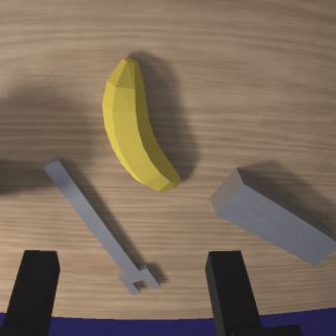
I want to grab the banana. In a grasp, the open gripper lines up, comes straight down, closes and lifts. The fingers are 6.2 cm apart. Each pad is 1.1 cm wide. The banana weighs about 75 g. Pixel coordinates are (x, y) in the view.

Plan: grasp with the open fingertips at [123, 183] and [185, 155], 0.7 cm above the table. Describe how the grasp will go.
It's held firmly, and lifts cleanly.
